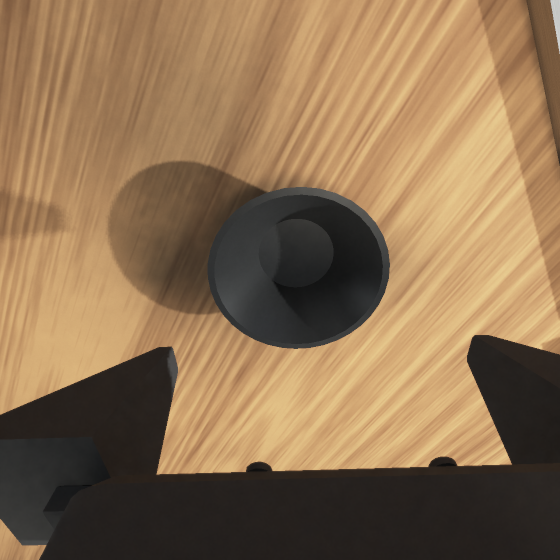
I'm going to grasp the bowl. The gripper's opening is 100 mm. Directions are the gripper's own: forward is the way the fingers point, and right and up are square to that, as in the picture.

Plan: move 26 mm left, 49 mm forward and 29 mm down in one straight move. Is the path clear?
Yes.
